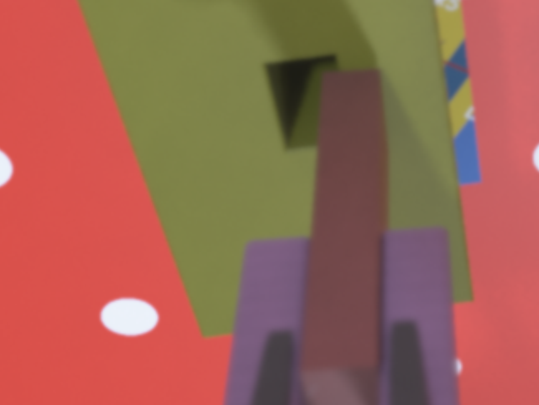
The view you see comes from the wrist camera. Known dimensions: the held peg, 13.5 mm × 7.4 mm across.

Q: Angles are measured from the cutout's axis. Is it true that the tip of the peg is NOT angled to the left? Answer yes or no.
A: yes

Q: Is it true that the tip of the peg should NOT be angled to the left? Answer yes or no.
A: no

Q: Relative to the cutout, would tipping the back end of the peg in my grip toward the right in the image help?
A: Yes

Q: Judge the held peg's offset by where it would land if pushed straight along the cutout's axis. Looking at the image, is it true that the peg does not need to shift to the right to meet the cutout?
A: Yes

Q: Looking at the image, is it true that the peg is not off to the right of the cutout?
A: No

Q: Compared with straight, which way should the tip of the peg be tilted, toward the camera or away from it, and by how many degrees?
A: Toward the camera, 4°

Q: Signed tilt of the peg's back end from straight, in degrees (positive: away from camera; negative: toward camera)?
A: -4°

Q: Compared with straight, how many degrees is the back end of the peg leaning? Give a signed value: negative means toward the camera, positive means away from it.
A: -4°

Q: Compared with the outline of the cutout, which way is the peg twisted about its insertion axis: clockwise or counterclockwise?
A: It's twisted clockwise.
